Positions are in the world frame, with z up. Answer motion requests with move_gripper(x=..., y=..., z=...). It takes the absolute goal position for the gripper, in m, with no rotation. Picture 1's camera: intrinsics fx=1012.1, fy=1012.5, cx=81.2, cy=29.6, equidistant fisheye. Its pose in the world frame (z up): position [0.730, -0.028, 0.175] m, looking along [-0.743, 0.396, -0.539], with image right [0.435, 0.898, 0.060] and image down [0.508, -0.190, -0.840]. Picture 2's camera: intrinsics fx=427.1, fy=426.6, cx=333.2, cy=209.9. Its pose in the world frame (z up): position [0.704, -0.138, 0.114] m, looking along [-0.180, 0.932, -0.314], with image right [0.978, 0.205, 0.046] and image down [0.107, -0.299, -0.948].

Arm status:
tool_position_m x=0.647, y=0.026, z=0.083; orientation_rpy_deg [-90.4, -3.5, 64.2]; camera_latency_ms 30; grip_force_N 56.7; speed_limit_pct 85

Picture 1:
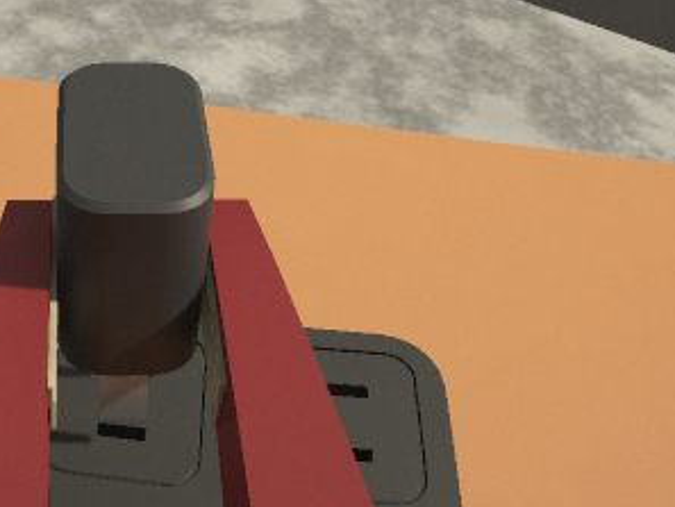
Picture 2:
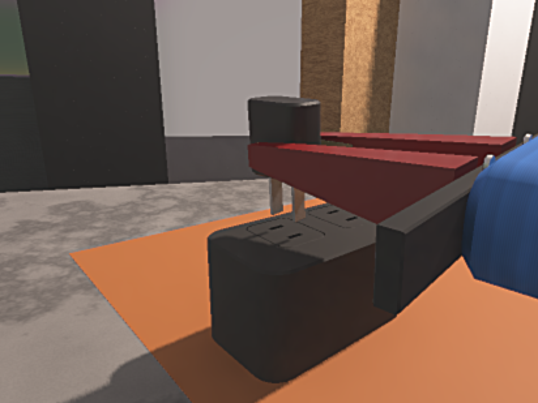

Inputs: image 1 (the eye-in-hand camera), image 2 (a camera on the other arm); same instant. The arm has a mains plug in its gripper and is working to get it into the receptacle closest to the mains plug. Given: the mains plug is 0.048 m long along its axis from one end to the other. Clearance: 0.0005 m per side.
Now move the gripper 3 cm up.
move_gripper(x=0.647, y=0.026, z=0.113)
